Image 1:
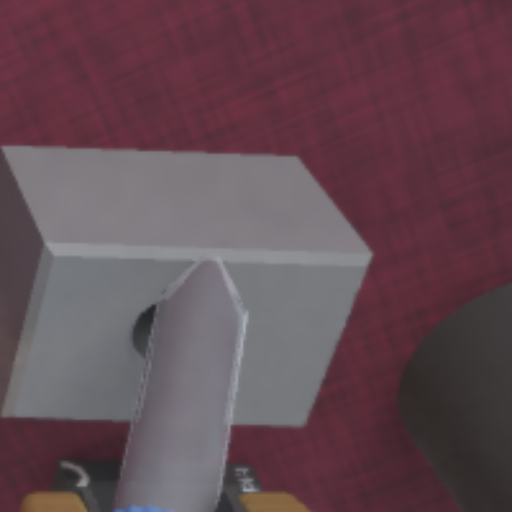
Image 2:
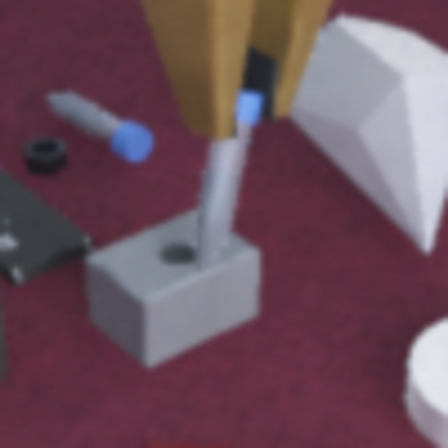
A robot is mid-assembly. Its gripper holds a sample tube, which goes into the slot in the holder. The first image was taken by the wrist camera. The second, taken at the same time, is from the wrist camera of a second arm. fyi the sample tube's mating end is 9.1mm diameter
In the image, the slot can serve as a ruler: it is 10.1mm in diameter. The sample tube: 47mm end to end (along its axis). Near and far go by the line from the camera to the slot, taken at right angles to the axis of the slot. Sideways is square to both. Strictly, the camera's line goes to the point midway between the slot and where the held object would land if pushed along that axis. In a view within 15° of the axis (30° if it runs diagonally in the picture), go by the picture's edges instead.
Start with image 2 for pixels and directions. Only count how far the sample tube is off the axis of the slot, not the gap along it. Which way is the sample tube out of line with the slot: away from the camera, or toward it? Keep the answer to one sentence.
It is out of line toward the camera.
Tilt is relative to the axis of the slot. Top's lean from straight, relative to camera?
24° away from the camera.
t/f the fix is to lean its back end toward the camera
true
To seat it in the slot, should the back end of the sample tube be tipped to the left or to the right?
left
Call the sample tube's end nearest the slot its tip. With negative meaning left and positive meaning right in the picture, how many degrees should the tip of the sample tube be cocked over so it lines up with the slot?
12°
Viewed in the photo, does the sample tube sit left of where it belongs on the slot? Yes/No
No
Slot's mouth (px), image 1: (178, 335)
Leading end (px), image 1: (210, 261)
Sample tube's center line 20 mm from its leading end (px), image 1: (186, 391)
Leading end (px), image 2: (202, 270)
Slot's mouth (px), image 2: (178, 251)
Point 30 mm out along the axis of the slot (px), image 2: (176, 152)
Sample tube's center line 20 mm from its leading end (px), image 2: (218, 194)
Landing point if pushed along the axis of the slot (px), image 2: (202, 272)
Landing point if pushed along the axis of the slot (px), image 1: (208, 258)
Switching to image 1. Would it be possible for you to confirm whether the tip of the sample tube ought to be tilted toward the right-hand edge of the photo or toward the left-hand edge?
It ought to be tilted toward the left-hand edge.
